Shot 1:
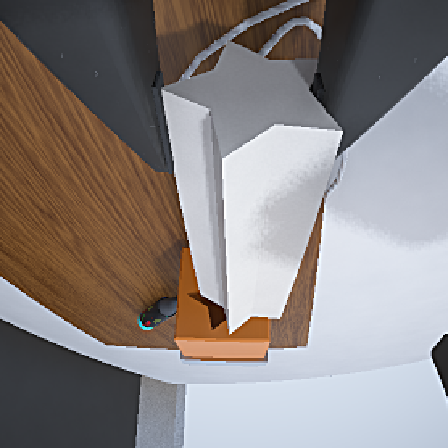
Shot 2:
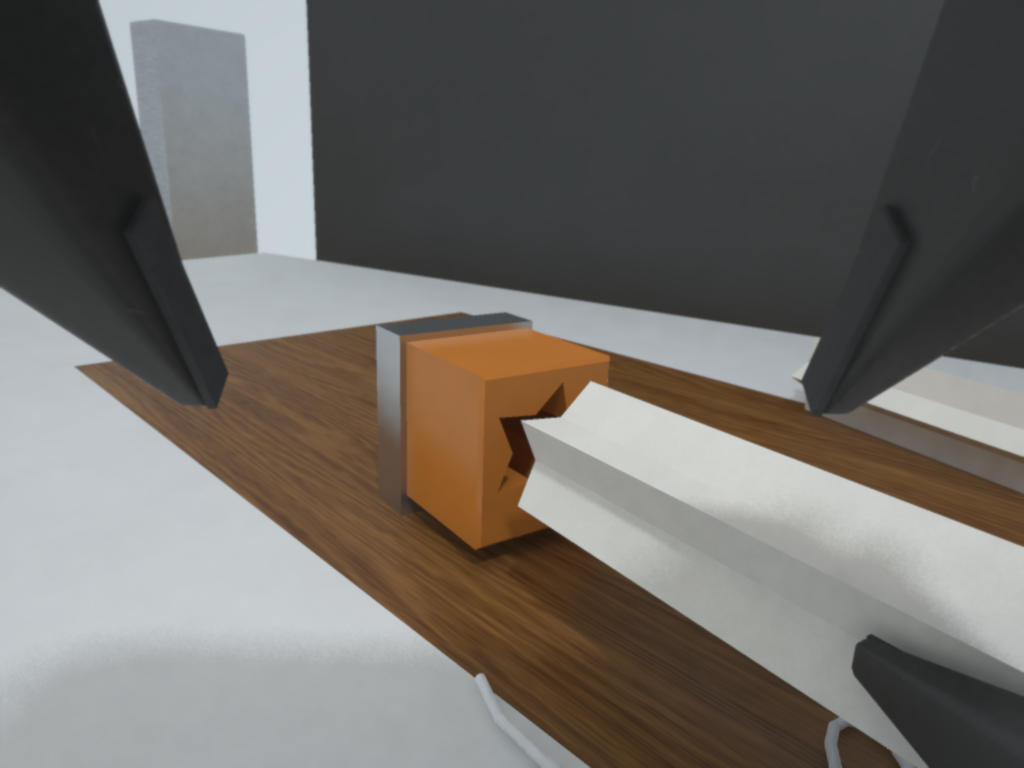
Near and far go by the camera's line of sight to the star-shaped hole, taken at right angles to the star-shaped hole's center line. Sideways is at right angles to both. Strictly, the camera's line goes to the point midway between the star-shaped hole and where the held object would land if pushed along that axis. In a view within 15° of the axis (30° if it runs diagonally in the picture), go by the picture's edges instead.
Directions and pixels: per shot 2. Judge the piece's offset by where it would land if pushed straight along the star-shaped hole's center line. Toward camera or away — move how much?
12.5 mm away from the camera.
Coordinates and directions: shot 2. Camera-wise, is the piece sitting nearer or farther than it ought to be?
nearer
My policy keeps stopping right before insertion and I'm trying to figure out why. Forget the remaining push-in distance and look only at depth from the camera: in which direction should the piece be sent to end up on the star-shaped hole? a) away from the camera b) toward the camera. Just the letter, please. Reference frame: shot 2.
a
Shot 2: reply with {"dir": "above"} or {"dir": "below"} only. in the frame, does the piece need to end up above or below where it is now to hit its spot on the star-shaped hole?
{"dir": "below"}
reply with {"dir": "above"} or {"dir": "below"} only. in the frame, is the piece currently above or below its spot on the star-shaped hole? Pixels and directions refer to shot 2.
{"dir": "above"}
